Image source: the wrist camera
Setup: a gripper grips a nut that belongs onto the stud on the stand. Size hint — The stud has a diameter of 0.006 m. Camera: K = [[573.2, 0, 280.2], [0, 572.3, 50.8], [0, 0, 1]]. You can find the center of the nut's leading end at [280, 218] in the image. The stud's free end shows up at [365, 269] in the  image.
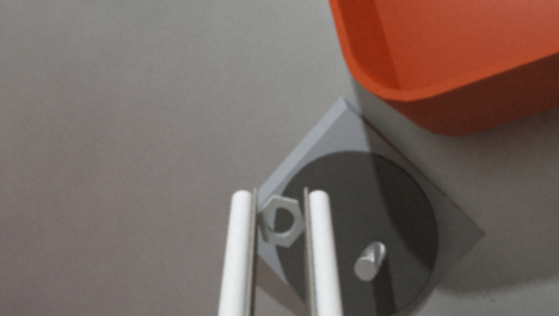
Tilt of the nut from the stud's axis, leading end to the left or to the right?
left

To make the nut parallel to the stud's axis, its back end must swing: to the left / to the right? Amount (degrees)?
left, 17 degrees

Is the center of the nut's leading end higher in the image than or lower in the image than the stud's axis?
higher

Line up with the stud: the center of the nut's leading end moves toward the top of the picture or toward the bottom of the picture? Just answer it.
down
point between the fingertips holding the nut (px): [280, 214]
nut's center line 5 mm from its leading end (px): [280, 222]
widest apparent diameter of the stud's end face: 24 px
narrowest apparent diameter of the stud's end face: 21 px
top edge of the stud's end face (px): [365, 257]
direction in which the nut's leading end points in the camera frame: [0.00, 0.15, 0.99]
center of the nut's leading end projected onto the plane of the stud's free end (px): [309, 203]
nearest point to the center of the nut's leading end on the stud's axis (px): [347, 298]
